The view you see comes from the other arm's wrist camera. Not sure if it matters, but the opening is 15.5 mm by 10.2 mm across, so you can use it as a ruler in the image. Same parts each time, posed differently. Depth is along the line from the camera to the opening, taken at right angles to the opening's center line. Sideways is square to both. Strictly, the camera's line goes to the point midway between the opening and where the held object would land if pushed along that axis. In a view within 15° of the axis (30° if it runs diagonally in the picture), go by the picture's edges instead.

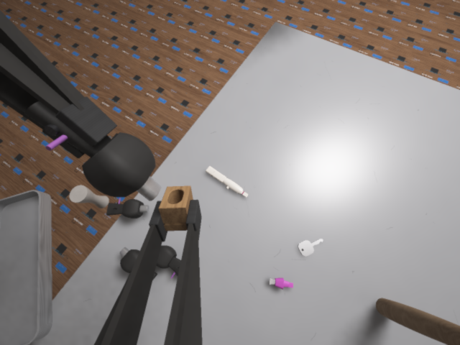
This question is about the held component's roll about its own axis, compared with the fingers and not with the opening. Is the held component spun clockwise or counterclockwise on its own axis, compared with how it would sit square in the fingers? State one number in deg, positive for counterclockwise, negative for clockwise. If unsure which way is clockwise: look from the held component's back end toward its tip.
1
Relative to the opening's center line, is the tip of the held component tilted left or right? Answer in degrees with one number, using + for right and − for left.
30
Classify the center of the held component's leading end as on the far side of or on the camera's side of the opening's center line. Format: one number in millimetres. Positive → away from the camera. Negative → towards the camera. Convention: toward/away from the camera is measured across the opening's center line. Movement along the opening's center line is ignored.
5.6
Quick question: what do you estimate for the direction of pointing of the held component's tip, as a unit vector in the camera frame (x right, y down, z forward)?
[0.57, 0.67, 0.48]

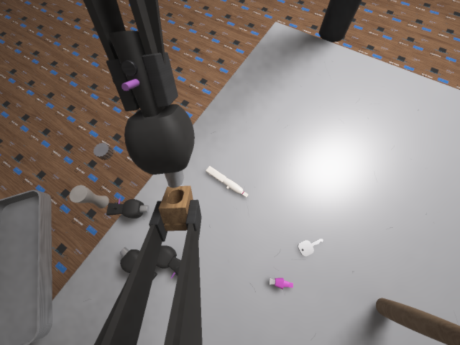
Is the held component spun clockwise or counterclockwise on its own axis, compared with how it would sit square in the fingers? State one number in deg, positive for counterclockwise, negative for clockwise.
0
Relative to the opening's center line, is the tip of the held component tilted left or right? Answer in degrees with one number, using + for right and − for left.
4
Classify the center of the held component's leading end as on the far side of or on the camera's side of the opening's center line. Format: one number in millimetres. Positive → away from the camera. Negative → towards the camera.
-9.0
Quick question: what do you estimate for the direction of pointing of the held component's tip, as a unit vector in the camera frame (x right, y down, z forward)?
[0.12, 0.84, 0.53]

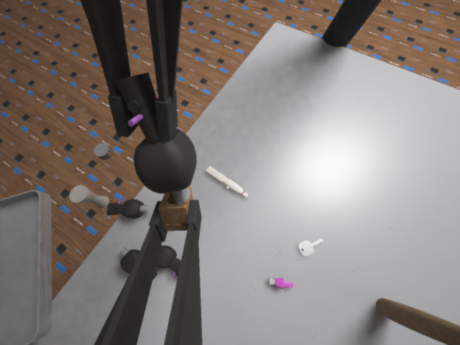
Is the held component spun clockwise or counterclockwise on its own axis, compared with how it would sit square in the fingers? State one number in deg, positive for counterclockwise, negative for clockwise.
-1
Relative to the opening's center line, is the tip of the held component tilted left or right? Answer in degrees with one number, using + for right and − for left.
9
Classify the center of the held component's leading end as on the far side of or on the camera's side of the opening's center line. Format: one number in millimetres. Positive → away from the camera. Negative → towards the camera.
-6.2
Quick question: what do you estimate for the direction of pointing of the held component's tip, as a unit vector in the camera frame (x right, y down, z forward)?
[0.22, 0.84, 0.49]

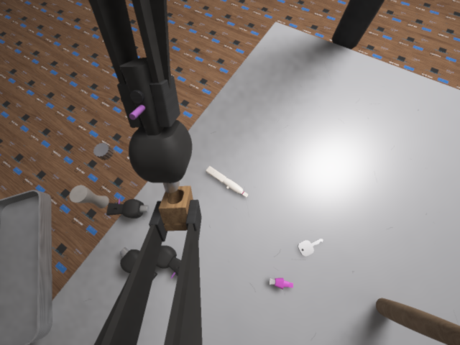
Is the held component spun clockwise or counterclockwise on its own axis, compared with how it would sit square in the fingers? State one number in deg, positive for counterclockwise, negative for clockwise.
0
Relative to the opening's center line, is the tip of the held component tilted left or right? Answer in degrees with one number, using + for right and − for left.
1
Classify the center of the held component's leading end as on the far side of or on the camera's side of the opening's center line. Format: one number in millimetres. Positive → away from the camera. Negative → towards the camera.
1.9
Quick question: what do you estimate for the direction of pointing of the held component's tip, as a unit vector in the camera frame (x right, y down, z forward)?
[0.03, 0.79, 0.61]
